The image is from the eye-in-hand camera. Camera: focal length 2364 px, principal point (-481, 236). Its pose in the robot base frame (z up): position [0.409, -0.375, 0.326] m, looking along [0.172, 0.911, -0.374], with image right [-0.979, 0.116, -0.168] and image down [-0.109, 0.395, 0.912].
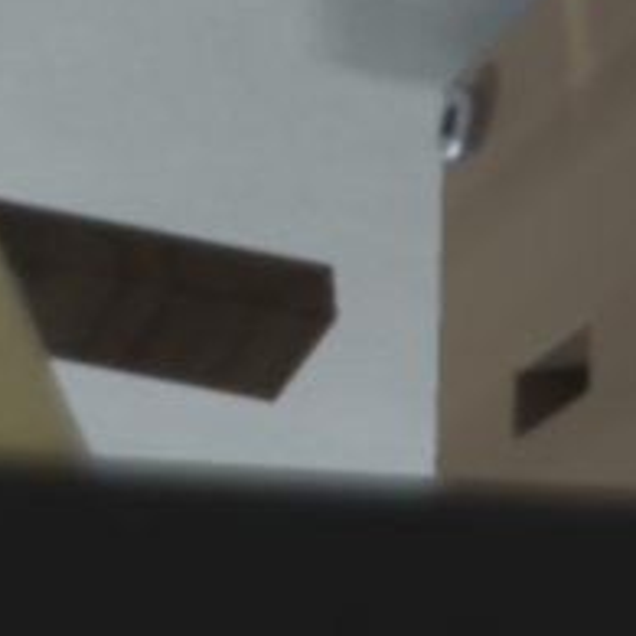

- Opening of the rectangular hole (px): (550, 379)
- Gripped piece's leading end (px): (302, 335)
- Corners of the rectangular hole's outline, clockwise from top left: (514, 371), (589, 317), (589, 388), (514, 438)
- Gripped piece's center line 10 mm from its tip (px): (118, 298)
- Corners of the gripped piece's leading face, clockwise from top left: (333, 262), (337, 318), (272, 405), (269, 350)
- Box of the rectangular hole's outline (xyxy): [514, 317, 589, 438]
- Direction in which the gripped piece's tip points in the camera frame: [0.98, 0.20, 0.03]
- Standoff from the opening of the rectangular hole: 13.2 mm
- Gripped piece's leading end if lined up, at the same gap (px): (302, 336)
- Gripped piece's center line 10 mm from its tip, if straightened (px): (115, 302)
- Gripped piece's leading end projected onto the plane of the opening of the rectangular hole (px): (549, 379)
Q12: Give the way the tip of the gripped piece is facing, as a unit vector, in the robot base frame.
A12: [-0.98, 0.22, 0.00]
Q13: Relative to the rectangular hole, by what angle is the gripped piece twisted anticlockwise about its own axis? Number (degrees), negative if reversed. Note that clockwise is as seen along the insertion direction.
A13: 15
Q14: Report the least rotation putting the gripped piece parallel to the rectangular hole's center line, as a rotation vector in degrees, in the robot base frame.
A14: [0, 0, 3]
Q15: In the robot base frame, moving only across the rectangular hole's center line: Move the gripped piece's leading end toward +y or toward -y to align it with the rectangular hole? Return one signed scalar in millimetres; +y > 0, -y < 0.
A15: -0.1
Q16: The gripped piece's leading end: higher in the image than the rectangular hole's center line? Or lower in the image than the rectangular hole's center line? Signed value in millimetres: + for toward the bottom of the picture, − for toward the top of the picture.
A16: 0.0
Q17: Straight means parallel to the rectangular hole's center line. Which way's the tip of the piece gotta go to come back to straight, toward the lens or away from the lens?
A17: Toward
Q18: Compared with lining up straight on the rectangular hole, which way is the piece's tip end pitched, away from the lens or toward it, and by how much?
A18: Away from the lens, 3°
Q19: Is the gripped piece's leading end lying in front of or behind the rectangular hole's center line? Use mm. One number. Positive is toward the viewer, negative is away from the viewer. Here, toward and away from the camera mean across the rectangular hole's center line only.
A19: -0.1
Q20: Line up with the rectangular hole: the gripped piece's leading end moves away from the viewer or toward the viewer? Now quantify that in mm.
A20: Toward, 0.1 mm
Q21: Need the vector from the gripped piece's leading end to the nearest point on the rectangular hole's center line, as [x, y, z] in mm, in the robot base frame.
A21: [0.0, -0.1, 0.1]
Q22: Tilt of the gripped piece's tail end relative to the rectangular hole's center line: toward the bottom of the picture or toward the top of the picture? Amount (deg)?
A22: Up, 1 degree
